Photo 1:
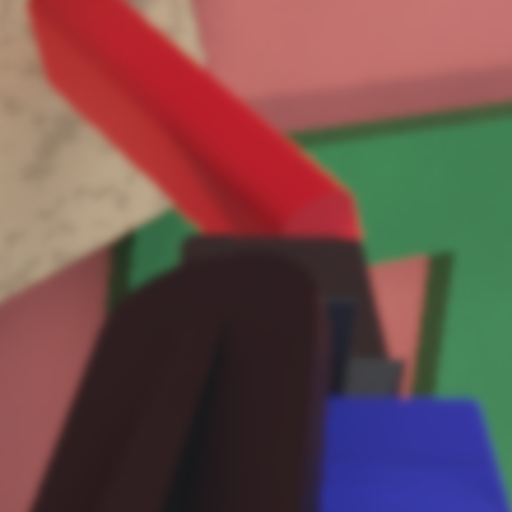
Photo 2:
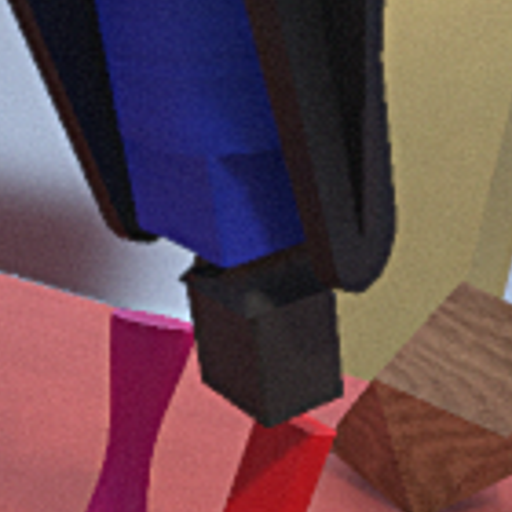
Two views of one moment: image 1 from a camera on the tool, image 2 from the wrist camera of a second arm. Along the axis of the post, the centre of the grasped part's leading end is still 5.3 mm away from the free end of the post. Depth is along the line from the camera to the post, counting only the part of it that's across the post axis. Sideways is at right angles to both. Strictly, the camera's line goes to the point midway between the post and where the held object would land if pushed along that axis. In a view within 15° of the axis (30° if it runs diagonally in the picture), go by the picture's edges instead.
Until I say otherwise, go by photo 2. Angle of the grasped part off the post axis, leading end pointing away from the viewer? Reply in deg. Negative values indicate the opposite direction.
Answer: 17
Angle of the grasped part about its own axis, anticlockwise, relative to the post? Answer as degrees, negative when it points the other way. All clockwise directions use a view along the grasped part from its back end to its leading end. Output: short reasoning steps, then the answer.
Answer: Across its leading end, its midline runs from (231, 405) to (308, 373)
Matched to the post, that would run from (241, 409) to (298, 369)
So it's rolled about 19° clockwise
Final answer: -19
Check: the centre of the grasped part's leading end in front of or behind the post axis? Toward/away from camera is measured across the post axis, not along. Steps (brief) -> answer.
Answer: Photo 2: leading end at (270, 388), post at (297, 417)
Photo 1: leading end at (260, 344), post at (325, 260)
Let g be the gap along the axis, d the offset away from photo 2's camera, and s the offset to the right in photo 2
s ≈ -5.7 mm
In photo 2 it looks 2.8 mm out along the axis: 0.96 g + 0.28 d + 0.01 s = 2.8
In photo 1 it looks 8.4 mm across the axis (down is positive): -1.0 d - 0.09 s = 8.4
Solving: g = 5.3 mm, d = -7.9 mm
Final answer: In front
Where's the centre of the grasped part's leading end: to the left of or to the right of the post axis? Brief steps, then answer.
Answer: Leading end at (270, 388), post at (297, 417)
Gap along the axis ≈ 5.3 mm
Pushed straight on, it lands at (260, 419)
Its miss has a component of 35.0 px to the left
Scale that way ≈ 6.12 px/mm
Offset = 35.0 / 6.12 = 5.7 mm
Final answer: Left
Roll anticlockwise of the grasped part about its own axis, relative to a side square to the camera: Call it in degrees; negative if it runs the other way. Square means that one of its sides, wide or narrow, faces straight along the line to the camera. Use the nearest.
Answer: 29
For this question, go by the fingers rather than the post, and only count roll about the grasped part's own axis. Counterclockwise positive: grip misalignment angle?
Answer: -19°
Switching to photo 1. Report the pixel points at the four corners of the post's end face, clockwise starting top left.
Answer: (276, 222), (350, 180), (372, 295), (301, 338)
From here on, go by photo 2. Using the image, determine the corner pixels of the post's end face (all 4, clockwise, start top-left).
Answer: (254, 402), (279, 400), (341, 433), (317, 437)
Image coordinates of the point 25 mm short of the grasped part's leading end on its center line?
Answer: (251, 239)
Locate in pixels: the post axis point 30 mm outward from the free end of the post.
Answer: (358, 247)
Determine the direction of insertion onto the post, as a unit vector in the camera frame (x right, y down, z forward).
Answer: [-0.31, 0.92, 0.25]
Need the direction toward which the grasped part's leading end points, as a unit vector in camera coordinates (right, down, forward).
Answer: [0.13, 0.88, 0.45]
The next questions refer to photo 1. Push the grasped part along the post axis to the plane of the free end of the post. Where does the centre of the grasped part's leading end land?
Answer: (226, 310)
